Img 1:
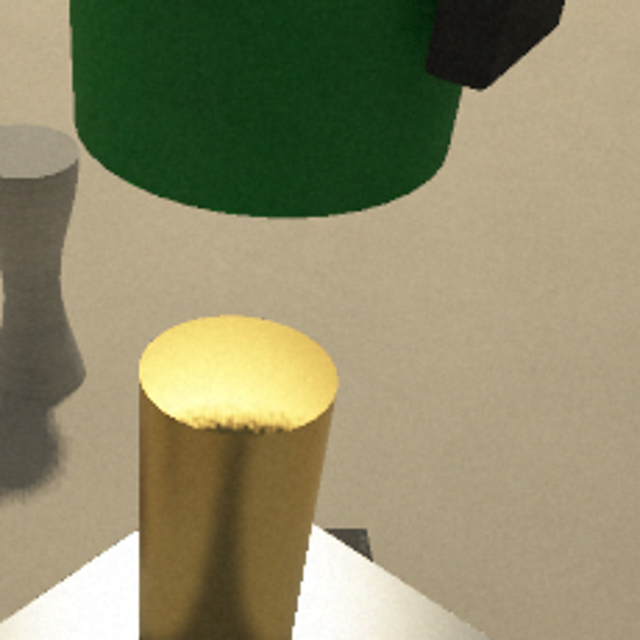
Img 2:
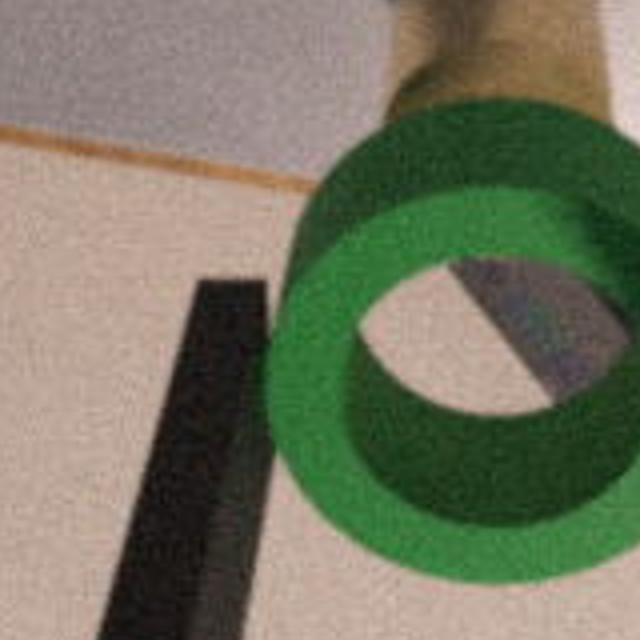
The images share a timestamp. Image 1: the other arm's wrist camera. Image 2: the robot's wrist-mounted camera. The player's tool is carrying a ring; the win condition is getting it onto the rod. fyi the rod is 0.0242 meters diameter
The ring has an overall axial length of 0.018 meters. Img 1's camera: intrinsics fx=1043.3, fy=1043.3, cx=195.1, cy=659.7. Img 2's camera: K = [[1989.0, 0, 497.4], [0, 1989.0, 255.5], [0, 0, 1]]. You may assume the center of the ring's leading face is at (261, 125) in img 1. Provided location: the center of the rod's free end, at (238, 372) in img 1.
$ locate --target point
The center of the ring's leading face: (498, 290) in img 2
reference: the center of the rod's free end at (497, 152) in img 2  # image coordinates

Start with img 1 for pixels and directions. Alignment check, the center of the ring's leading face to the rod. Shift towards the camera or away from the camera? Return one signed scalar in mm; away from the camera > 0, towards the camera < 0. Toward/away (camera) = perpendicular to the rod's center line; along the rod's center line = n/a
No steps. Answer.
0.0

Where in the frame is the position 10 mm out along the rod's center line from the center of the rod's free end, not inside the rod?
(245, 297)

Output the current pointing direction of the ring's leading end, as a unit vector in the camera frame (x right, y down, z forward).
[-0.05, 0.63, 0.77]

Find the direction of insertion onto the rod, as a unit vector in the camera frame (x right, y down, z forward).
[-0.05, 0.63, 0.77]

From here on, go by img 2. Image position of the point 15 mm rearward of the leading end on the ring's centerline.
(498, 379)

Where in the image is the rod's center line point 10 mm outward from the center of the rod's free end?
(498, 195)

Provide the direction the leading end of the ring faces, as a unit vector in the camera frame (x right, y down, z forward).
[0.00, -0.46, 0.89]

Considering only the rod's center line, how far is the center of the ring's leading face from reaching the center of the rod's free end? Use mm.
29.0 mm

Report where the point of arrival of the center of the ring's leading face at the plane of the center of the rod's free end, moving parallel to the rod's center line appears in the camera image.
(497, 152)

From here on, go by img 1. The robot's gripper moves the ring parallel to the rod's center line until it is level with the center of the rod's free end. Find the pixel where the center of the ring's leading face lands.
(239, 372)
